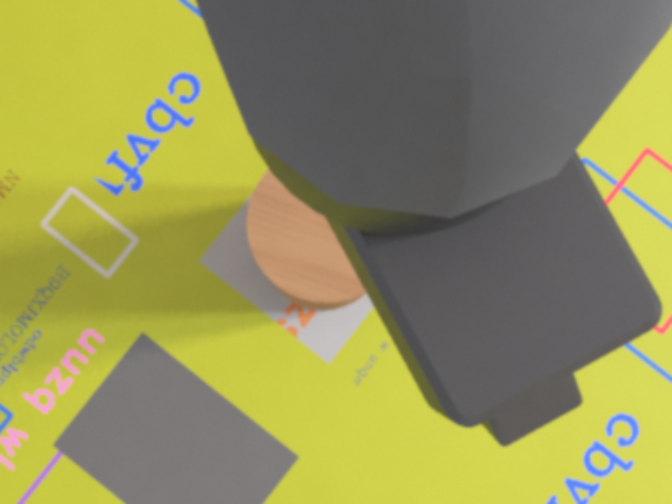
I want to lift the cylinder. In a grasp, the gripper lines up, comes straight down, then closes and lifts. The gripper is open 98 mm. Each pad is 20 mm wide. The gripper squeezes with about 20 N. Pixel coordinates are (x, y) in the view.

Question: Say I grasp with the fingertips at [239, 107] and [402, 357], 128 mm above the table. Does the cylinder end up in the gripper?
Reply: No
